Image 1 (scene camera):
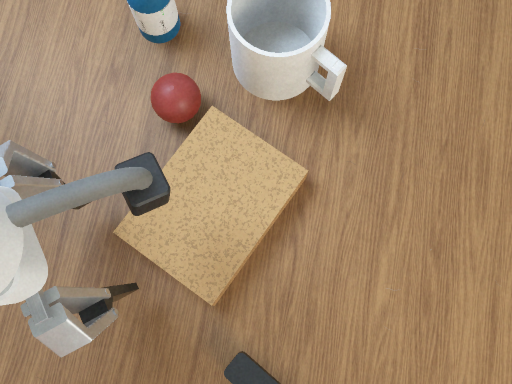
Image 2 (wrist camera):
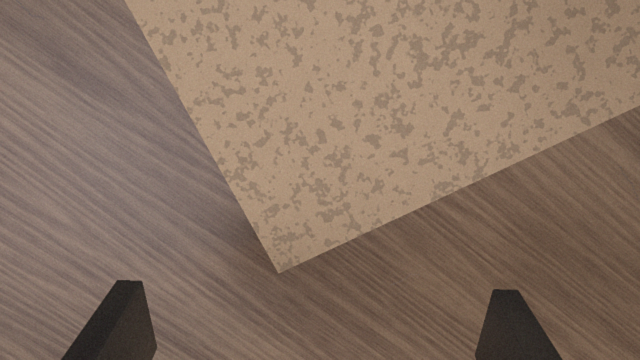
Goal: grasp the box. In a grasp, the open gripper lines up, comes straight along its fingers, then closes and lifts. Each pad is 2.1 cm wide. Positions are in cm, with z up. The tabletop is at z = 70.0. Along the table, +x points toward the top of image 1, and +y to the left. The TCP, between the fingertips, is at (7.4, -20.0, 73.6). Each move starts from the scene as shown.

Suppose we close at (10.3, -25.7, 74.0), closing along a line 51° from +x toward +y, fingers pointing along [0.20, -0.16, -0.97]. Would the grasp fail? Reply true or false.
true

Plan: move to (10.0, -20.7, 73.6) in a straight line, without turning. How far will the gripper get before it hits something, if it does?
All the way

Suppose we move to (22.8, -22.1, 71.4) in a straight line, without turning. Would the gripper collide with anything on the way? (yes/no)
yes

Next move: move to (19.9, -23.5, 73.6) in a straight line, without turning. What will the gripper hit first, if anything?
Nothing
